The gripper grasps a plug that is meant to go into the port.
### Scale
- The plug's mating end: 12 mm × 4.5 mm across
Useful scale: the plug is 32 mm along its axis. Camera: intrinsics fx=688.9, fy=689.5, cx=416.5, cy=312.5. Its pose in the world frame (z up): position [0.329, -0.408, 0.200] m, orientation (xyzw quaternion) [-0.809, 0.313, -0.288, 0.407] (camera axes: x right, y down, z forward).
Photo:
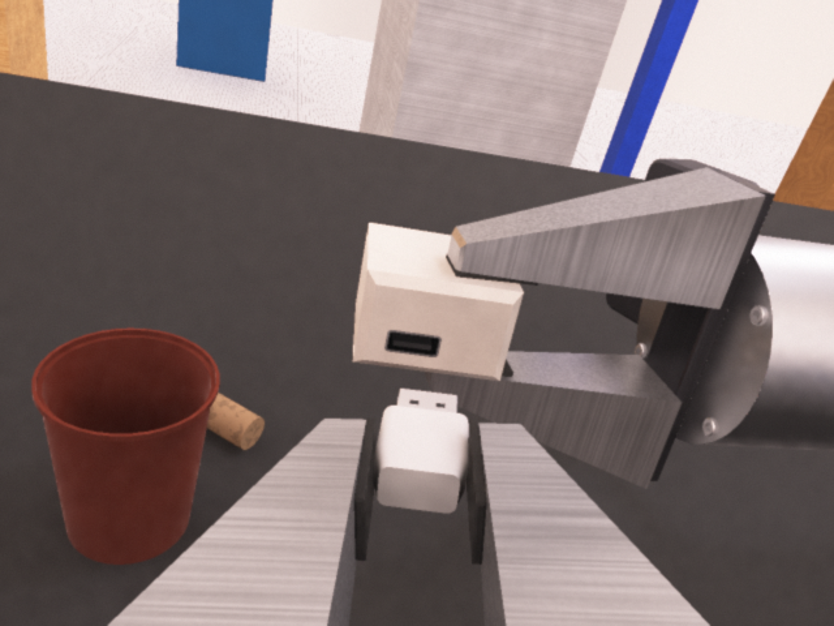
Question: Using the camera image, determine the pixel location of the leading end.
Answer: [427, 401]
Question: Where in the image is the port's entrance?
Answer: [413, 343]
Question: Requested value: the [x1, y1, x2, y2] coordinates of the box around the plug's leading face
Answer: [398, 387, 457, 414]
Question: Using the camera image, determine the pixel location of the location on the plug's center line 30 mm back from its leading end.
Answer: [419, 481]
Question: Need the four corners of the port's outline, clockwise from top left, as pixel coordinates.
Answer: [389, 331], [439, 338], [436, 355], [386, 349]
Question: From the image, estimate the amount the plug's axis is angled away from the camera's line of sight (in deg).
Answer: 27°
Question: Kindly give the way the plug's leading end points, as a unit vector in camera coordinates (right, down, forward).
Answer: [0.06, -0.33, 0.94]
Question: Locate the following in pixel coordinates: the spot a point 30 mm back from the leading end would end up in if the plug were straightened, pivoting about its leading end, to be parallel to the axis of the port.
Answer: [439, 497]
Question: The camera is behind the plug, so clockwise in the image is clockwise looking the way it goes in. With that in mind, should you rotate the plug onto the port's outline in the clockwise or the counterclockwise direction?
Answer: Rotate it in the clockwise direction.
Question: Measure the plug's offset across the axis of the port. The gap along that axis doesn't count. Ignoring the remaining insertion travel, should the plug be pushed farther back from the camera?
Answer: Yes.
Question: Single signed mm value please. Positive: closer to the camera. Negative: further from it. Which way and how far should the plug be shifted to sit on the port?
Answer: -1.7
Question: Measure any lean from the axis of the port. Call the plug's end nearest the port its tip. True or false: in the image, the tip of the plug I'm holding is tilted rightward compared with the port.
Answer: True
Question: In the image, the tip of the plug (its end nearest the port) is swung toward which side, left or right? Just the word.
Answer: right
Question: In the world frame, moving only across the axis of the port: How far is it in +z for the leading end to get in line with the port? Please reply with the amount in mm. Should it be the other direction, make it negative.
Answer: -2.1
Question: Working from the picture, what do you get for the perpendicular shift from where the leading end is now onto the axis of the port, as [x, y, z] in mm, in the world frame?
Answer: [-0.9, 0.7, -2.1]
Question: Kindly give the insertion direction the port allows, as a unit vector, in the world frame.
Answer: [0.73, 0.68, -0.10]
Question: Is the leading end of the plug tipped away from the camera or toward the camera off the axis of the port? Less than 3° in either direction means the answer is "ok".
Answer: away
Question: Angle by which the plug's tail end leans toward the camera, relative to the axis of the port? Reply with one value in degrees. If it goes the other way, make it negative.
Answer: 7
